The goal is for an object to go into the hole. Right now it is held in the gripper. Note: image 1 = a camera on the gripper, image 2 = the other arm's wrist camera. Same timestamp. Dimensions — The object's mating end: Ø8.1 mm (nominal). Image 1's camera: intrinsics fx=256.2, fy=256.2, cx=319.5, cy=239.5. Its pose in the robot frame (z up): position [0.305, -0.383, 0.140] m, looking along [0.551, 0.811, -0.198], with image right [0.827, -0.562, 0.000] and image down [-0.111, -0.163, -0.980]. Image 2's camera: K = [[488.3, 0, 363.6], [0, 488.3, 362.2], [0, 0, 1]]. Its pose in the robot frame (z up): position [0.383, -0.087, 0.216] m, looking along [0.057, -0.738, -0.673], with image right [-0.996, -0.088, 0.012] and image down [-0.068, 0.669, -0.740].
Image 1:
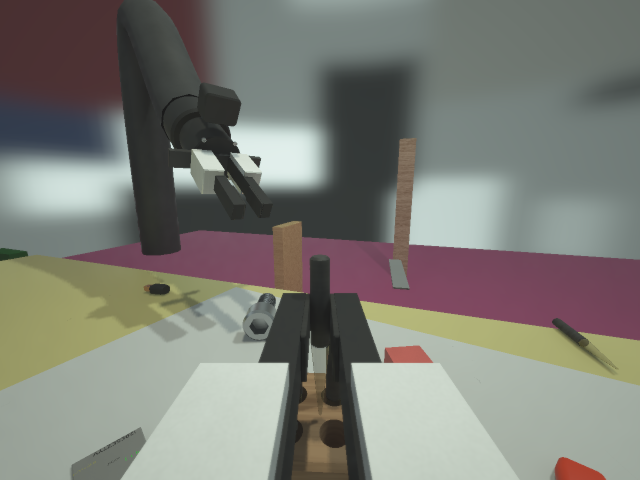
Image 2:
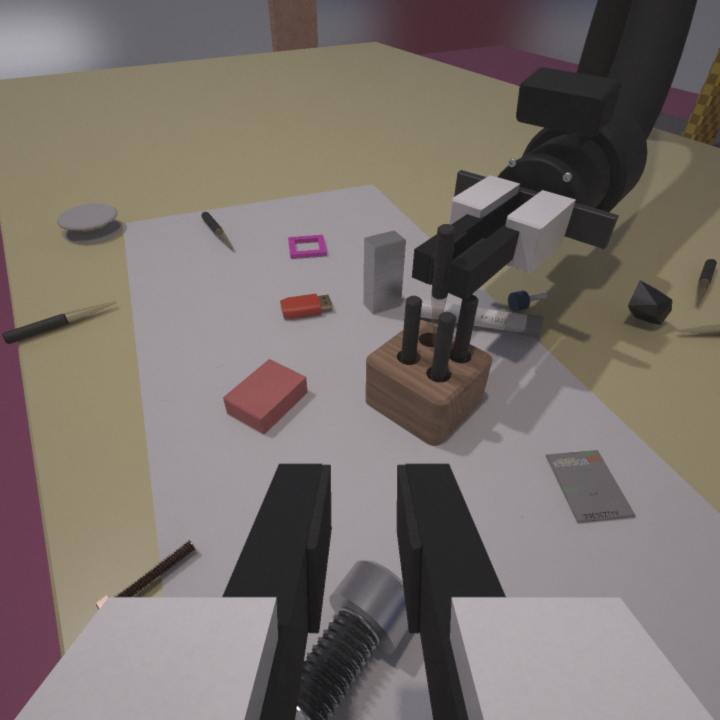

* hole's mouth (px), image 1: [334, 432]
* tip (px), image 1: [320, 413]
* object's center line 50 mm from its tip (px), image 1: [319, 309]
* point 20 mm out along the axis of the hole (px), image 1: [335, 393]
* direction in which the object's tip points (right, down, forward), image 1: [0.00, 0.99, 0.14]
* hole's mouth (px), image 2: [430, 339]
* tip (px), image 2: [434, 344]
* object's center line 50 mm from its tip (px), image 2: [442, 269]
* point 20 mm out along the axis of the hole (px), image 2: [433, 312]
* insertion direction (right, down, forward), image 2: [-0.01, 0.74, 0.67]
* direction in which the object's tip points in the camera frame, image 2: [0.02, 0.71, 0.71]
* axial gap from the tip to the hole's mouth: 0.4 cm
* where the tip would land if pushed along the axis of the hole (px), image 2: [433, 349]
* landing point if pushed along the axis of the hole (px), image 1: [320, 420]
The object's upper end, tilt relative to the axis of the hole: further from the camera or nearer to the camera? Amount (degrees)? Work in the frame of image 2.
nearer, 3 degrees
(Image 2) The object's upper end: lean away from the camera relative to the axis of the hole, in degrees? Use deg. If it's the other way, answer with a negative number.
-3
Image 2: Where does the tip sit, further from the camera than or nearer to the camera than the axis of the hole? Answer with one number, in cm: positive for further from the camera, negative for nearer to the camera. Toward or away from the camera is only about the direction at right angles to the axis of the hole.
-0.8
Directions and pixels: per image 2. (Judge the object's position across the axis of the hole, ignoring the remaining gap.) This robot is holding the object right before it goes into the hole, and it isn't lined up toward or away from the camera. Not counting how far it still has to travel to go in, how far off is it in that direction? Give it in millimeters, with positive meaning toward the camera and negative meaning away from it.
+8 mm
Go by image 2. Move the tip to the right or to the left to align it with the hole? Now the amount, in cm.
left, 0.3 cm
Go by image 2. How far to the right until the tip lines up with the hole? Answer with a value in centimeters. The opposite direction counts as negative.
-0.3
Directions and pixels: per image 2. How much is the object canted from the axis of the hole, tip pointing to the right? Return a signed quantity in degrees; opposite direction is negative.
1
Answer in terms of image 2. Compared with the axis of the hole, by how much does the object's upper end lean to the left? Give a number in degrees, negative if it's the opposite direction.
1
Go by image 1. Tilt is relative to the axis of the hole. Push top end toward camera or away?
toward
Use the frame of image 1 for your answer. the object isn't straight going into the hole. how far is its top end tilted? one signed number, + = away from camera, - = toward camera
+3°
